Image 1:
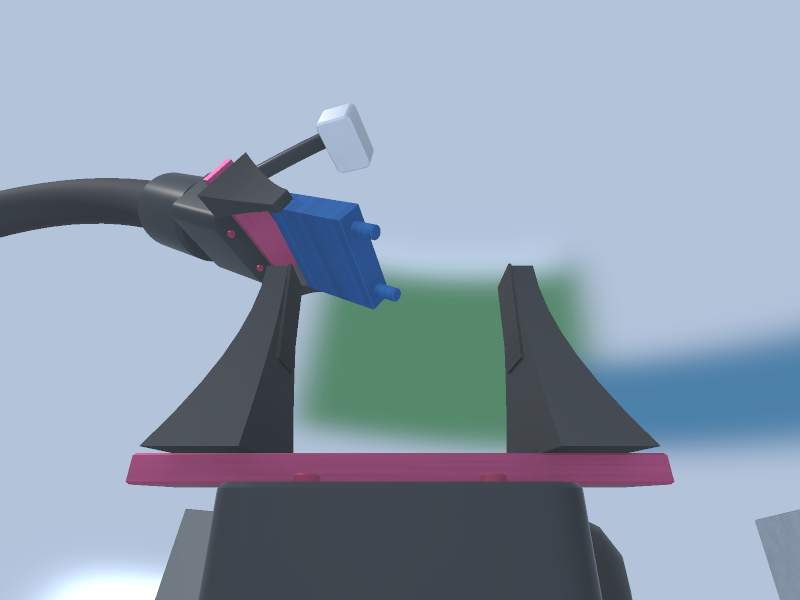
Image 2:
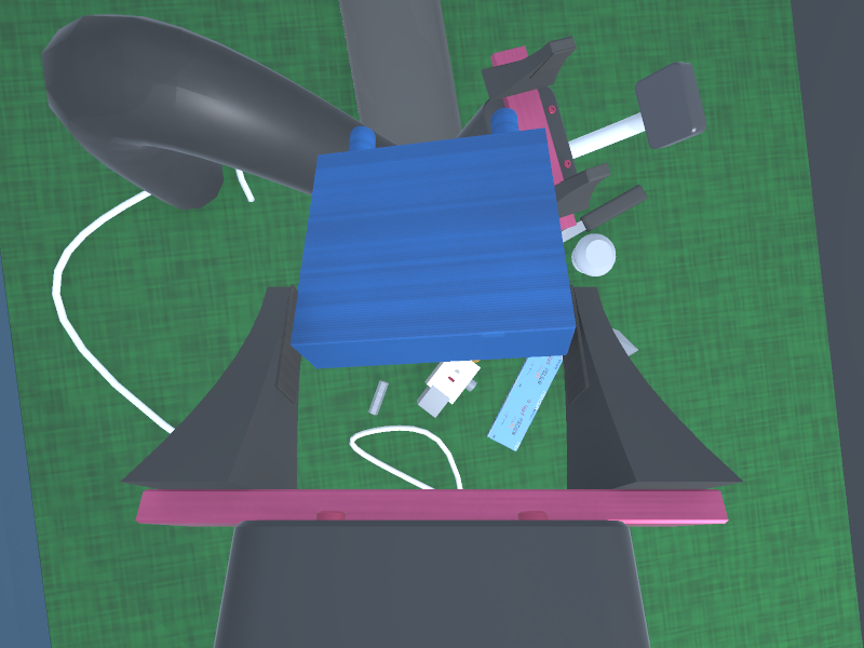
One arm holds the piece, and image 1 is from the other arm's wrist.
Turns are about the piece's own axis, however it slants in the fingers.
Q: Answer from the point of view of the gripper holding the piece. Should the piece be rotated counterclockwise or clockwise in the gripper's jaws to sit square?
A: Clockwise
